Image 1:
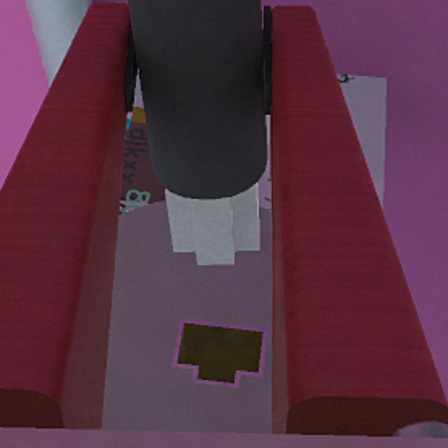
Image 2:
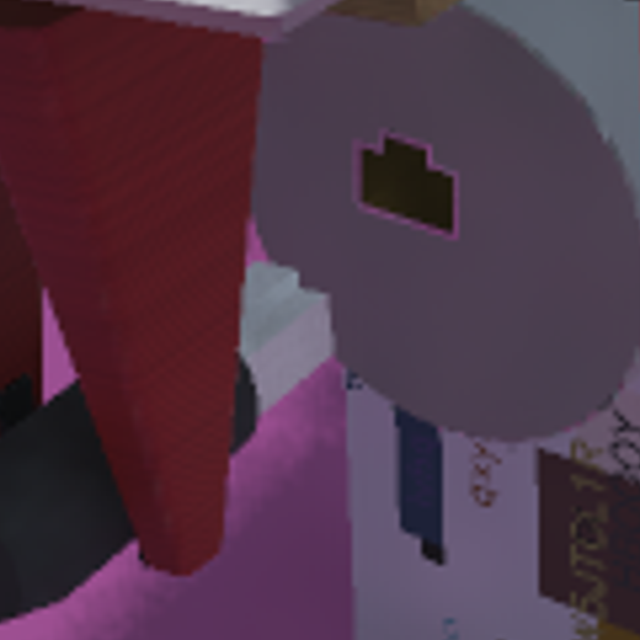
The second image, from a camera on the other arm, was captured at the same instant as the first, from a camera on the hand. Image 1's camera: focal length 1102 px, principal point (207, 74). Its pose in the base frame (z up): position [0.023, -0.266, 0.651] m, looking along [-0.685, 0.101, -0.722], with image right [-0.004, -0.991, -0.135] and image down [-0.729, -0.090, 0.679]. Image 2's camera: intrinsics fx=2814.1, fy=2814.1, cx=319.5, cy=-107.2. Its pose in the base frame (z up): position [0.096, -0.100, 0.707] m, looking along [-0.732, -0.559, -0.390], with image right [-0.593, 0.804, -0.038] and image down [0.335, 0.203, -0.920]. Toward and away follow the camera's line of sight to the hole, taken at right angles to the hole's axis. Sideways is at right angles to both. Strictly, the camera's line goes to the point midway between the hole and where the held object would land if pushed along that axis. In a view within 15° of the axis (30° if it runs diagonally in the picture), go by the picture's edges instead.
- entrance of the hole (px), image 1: (220, 347)
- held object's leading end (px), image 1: (217, 233)
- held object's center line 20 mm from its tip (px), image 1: (207, 132)
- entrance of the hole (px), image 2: (406, 189)
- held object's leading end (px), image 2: (284, 312)
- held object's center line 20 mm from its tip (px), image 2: (169, 406)
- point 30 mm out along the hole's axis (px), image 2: (234, 313)
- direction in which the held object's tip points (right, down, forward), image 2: [0.54, -0.34, 0.77]
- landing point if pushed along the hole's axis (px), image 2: (414, 216)
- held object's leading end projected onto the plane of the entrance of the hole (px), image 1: (216, 329)
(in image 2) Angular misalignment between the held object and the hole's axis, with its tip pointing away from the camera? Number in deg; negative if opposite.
3
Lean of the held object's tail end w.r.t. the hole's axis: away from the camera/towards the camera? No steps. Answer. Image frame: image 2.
towards
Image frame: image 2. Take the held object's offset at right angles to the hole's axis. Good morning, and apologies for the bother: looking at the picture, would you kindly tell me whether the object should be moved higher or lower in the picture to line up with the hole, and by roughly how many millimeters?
Higher, by 3 mm
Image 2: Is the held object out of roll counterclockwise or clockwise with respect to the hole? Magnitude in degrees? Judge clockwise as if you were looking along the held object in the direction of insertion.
6° counterclockwise
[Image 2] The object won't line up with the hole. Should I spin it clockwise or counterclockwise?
Spin it 6° clockwise.
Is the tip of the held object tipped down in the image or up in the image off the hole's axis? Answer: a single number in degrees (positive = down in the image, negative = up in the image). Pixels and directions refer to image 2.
-2
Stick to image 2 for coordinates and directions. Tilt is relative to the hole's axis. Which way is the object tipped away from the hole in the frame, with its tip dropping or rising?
rising
